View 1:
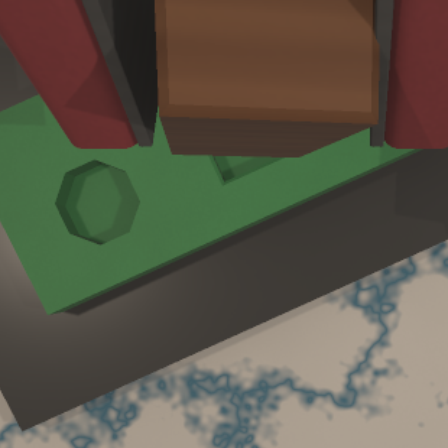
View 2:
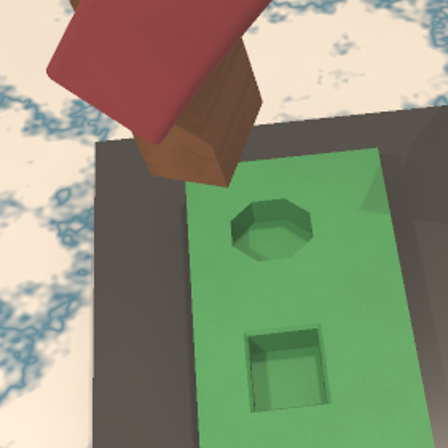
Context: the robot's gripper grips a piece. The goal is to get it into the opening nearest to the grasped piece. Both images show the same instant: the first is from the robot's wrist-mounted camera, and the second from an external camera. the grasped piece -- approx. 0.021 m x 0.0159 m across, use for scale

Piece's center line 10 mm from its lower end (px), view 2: [196, 109]
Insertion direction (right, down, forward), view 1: [-0.05, -0.12, 0.99]
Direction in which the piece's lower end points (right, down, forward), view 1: [-0.21, -0.19, 0.96]
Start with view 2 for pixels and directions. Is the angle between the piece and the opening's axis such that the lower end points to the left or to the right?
Right
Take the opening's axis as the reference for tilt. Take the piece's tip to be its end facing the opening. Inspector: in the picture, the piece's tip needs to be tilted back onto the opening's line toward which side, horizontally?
Left
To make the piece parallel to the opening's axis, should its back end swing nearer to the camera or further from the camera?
Further
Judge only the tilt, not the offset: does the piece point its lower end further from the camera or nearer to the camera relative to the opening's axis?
Further
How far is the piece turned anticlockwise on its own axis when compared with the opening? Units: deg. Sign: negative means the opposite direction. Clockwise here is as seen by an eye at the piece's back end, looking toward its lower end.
-24
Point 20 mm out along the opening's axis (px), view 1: [240, 120]
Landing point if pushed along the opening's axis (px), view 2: [245, 373]
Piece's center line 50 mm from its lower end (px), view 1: [266, 42]
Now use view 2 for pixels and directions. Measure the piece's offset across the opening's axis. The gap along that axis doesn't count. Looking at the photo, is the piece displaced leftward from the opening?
Yes
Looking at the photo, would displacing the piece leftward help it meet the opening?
No
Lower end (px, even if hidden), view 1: [235, 107]
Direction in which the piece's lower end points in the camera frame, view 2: [0.16, 0.52, 0.84]
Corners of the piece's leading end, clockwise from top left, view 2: [193, 99], [257, 108], [226, 186], [159, 175]
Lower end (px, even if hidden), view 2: [209, 141]
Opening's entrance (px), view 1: [247, 134]
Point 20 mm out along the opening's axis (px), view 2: [280, 315]
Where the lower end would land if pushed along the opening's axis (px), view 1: [265, 168]
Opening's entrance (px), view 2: [286, 366]
